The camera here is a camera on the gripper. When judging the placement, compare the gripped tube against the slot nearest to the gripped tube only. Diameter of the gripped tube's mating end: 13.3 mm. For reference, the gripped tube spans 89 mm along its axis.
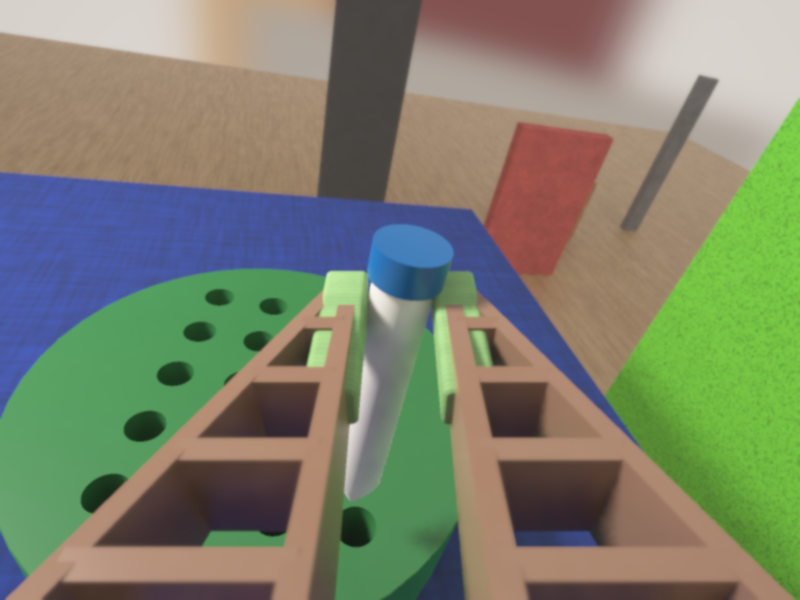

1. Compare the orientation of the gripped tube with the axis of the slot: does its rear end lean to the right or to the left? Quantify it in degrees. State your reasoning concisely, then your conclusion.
Lower end at (353, 496)
50 mm back along its center line: (380, 383)
If it were straight, that would be at (380, 383)
The difference has a component of 0.1 px to the right
At about 4.11 px/mm, that's 0.1 / 4.11 = 0.0 mm
Its rear end leans asin(0.0 / 50) = 0° that way
=> 0 degrees

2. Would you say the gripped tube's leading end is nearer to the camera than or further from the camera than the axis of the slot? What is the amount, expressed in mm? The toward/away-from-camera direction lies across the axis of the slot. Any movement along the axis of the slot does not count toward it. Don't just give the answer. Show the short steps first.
Lower end at (353, 496), slot at (355, 526)
Gap along the axis ≈ 19.1 mm
Pushed straight in, it lands at (345, 528)
Its miss has a component of 4.8 px nearer to the camera
Scale that way ≈ 2.98 px/mm
Offset = 4.8 / 2.98 = 1.6 mm
=> Nearer, 1.6 mm

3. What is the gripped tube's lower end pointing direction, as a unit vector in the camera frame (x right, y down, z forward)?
[-0.19, 0.79, 0.58]

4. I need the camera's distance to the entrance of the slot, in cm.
17.5 cm

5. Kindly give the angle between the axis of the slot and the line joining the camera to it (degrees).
29 degrees

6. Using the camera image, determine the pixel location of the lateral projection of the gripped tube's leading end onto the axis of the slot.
(364, 494)
